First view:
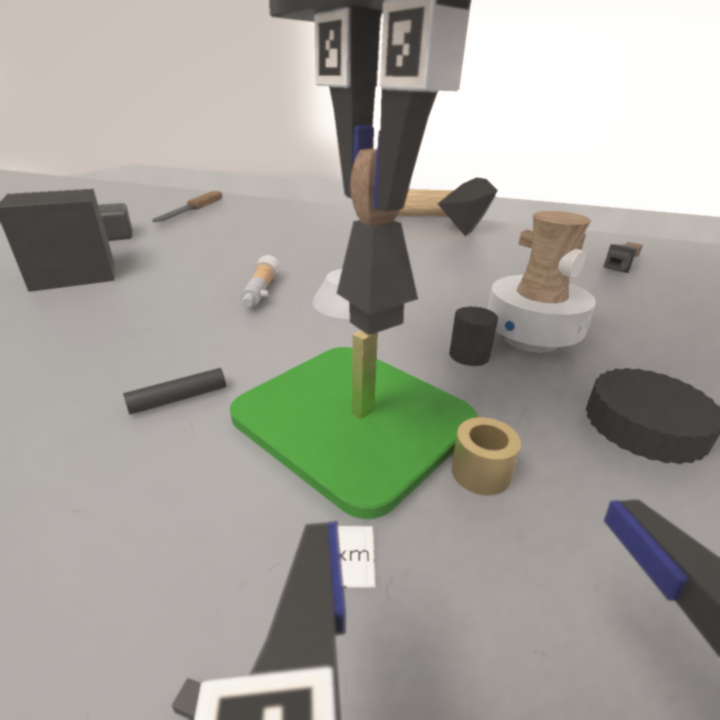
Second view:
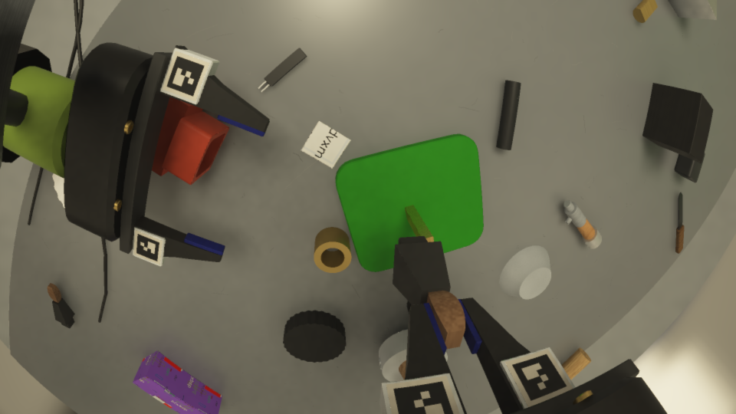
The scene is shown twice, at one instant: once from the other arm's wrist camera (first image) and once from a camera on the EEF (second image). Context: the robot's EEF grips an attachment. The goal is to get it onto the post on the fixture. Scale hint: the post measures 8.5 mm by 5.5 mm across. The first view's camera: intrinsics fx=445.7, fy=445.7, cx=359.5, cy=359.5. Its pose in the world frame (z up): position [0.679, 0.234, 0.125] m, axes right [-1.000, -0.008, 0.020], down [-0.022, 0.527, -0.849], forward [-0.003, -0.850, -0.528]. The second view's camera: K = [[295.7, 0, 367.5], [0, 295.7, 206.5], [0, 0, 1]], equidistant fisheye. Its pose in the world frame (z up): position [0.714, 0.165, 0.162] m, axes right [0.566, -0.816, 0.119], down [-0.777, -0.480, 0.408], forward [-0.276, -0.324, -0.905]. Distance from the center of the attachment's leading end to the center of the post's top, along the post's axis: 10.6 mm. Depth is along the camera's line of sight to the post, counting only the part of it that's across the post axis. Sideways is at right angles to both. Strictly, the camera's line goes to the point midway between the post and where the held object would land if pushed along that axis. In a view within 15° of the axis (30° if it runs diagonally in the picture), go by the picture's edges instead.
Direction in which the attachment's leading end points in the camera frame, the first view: [0.01, 0.84, 0.54]
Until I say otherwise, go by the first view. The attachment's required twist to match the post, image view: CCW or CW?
CCW
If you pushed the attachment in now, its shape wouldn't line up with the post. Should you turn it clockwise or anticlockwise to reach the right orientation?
Turn it anticlockwise.
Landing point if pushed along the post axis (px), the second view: (405, 239)
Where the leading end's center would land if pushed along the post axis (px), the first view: (375, 350)
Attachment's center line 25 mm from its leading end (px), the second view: (427, 284)
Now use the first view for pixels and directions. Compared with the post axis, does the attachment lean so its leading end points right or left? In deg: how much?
1.9° right
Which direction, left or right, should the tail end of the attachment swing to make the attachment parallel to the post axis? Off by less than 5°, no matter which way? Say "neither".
neither
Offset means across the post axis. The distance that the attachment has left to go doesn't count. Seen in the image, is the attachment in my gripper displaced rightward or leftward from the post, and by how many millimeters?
Rightward, 4 mm
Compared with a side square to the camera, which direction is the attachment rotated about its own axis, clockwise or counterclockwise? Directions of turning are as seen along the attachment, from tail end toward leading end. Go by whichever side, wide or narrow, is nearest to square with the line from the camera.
Counterclockwise
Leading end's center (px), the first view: (376, 323)
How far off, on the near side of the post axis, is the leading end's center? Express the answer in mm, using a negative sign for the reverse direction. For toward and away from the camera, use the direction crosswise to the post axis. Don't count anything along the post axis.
13
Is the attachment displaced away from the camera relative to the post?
No
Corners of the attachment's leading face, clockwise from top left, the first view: (348, 322), (383, 311), (404, 323), (368, 336)
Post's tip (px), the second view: (428, 245)
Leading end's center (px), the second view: (410, 251)
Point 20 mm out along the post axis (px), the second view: (442, 268)
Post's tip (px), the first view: (365, 332)
